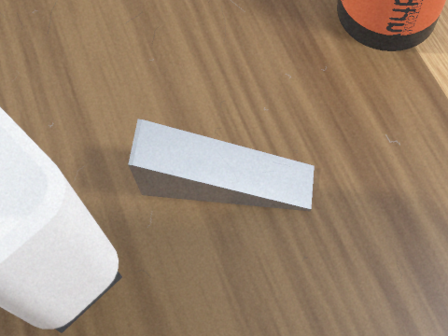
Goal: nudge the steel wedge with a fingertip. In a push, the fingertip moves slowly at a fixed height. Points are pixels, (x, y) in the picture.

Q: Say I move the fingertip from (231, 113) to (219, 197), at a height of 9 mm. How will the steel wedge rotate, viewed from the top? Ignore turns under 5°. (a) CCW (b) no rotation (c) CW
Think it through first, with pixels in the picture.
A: In the picture, it goes mostly down.
The center of mass is at (203, 169).
The push's line passes right of the center of mass.
Pushing down, right of the center of mass, turns it clockwise.
Answer: c
